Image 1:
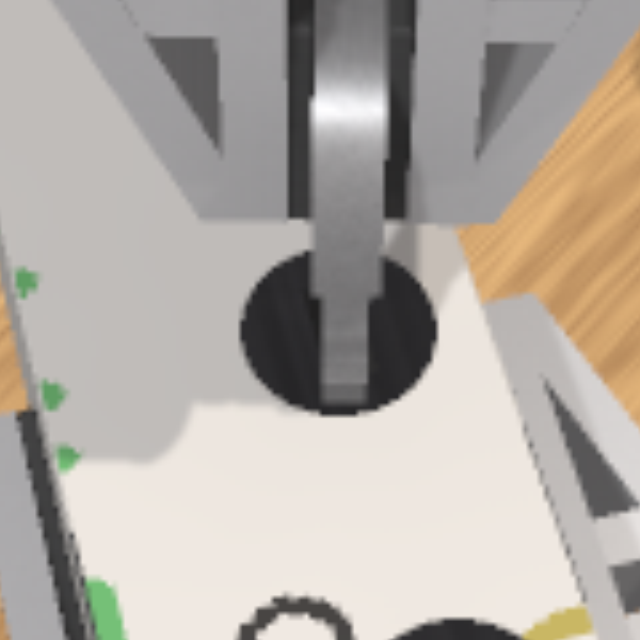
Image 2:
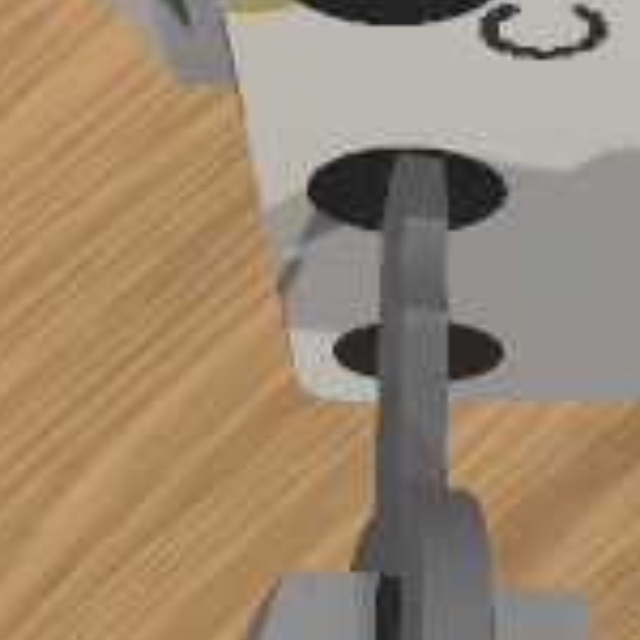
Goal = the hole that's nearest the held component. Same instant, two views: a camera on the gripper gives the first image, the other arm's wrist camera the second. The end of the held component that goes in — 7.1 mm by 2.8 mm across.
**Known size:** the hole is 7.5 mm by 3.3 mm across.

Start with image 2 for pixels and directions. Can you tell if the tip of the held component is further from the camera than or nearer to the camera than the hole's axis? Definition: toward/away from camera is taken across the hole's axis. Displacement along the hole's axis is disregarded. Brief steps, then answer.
Image 2: tip at (417, 163), hole at (407, 191)
Image 1: tip at (344, 387), hole at (338, 329)
Let g be the gap along the axis, d the offset away from image 2's camera, and s the offset to the right in image 2
s ≈ 0.7 mm
In image 2 it looks -1.8 mm out along the axis: 0.9 g + 0.43 d = -1.8
In image 1 it looks -3.8 mm out along the axis: 0.52 g + 0.83 d - 0.2 s = -3.8
Solving: g = 0.2 mm, d = -4.5 mm
So: nearer
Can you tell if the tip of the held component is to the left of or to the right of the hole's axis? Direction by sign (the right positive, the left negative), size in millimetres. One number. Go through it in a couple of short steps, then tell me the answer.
Tip at (417, 163), hole at (407, 191)
Gap along the axis ≈ 0.1 mm
Pushed straight in, it lands at (417, 161)
Its miss has a component of 10.1 px to the right
Scale that way ≈ 15.6 px/mm
Offset = 10.1 / 15.6 = 0.6 mm
So: +0.6
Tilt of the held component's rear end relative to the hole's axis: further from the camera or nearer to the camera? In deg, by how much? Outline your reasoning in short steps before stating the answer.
If it were straight, the held component would be seen about 64° from end-on
It's seen about 64° from end-on
Its rear end leans 64 - 64 = 0°
So: 0°
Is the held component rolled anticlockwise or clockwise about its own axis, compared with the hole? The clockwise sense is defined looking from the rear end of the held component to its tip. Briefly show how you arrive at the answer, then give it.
Across its tip, its midline runs from (396, 160) to (438, 166)
Matched to the hole, that would run from (395, 163) to (439, 163)
So it's rolled about 16° clockwise
So: clockwise
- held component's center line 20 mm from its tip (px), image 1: (347, 216)
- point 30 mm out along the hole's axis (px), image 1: (343, 56)
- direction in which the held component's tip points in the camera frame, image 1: [-0.02, 0.62, 0.78]
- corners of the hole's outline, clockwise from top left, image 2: (379, 165), (430, 165), (433, 216), (384, 216)
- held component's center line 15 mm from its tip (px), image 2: (413, 389)
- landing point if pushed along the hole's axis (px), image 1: (344, 389)
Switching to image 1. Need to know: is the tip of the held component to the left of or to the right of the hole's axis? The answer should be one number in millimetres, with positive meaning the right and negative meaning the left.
+0.4
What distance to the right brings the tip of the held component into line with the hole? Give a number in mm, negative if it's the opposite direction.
-0.4
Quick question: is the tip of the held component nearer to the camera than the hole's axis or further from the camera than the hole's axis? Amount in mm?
4.5 mm nearer
